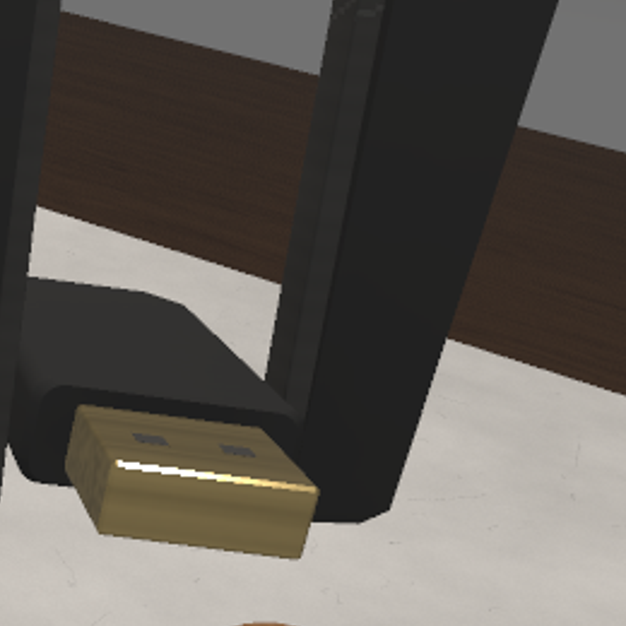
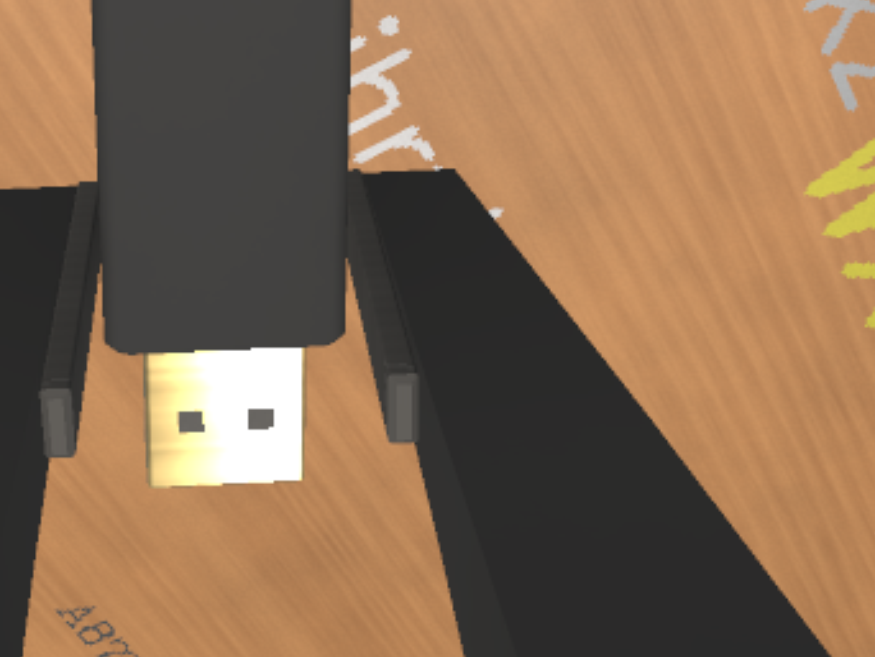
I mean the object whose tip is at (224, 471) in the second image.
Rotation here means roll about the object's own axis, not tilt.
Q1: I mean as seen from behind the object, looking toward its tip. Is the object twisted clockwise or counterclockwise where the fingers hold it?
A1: Counterclockwise

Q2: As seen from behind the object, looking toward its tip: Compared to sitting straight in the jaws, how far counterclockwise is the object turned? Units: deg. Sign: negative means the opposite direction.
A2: 4

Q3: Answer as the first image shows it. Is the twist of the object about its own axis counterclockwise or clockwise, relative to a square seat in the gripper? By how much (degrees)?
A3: 4° clockwise
